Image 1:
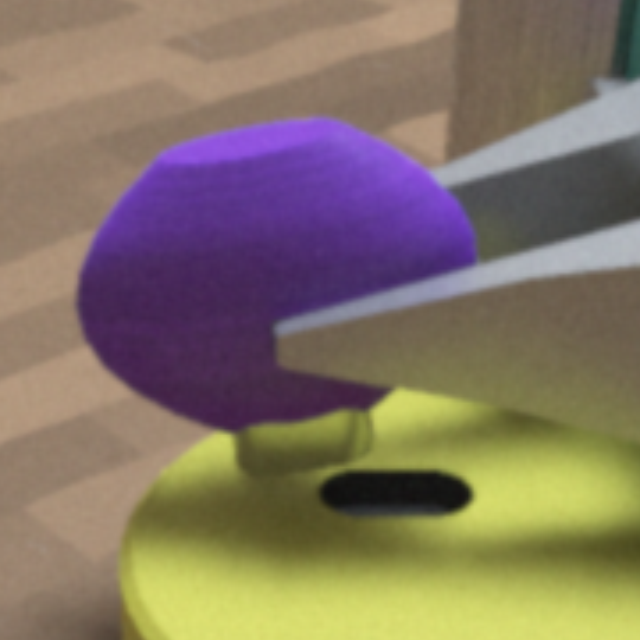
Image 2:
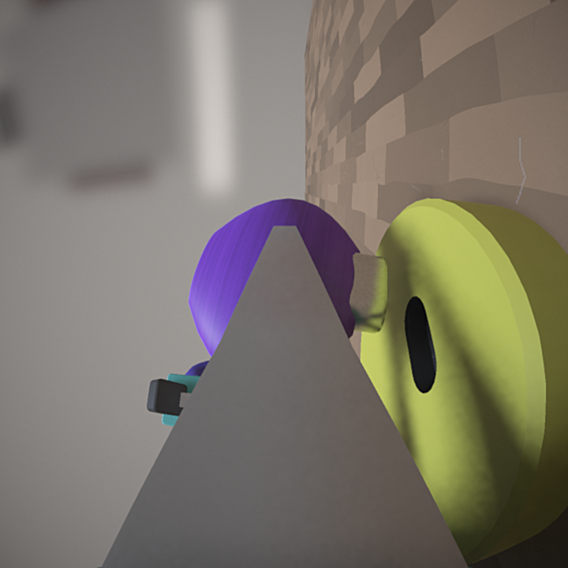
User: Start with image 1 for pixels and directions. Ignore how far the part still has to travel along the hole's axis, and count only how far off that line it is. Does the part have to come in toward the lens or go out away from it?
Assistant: out
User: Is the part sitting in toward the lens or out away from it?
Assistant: in
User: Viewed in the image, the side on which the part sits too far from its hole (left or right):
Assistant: Left
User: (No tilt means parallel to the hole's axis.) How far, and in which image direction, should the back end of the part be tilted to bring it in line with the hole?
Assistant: 11° to the right
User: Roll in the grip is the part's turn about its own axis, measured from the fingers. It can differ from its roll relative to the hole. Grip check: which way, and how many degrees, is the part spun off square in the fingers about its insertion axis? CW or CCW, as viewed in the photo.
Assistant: CW 9°
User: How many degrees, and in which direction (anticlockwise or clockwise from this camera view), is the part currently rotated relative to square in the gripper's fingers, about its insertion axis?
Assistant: 9°, clockwise
